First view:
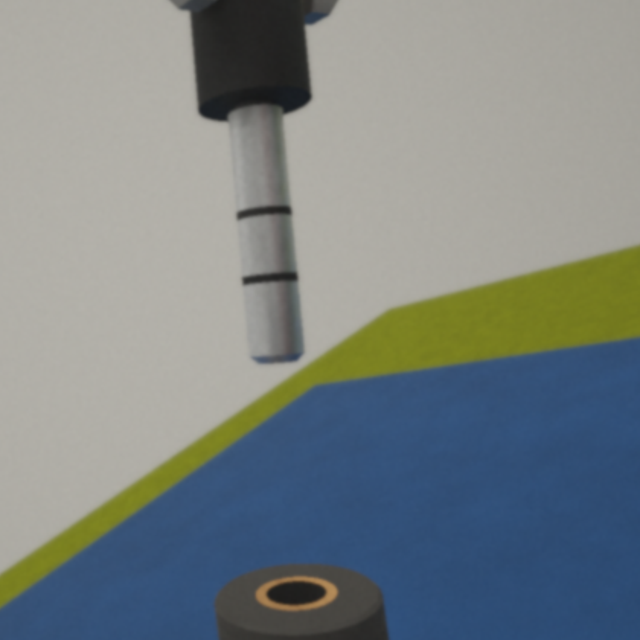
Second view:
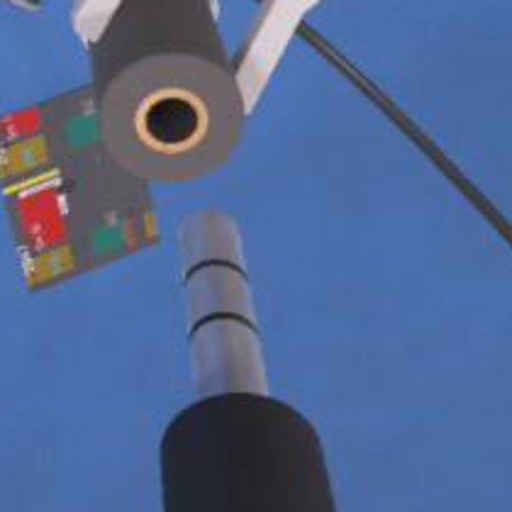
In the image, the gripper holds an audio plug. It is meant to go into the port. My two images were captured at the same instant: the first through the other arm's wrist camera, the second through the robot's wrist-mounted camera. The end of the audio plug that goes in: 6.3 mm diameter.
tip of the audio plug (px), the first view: [277, 362]
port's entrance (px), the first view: [296, 593]
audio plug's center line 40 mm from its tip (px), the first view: [246, 23]
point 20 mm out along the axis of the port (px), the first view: [273, 420]
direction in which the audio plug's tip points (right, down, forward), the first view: [0.07, 0.99, -0.08]
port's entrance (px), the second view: [171, 120]
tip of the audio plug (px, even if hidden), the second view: [207, 229]
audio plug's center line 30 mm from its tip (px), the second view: [240, 456]
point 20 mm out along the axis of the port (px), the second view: [193, 213]
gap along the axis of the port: 27 mm
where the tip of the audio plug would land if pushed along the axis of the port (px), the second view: [175, 100]
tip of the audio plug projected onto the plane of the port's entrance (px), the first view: [309, 602]
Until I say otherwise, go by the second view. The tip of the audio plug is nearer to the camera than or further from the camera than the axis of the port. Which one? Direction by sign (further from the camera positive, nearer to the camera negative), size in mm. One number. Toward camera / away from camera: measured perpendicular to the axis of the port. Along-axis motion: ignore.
-3
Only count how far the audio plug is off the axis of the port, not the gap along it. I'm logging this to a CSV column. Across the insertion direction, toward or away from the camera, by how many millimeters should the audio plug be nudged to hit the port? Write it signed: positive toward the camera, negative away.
-3
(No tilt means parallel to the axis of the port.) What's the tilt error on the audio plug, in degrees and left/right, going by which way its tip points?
3° right
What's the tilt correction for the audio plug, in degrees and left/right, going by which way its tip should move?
3° left
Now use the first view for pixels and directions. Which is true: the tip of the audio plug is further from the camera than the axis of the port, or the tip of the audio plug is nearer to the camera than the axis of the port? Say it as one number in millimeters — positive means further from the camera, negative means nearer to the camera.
-3
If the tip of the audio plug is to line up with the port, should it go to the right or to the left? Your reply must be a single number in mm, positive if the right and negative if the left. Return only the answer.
-1
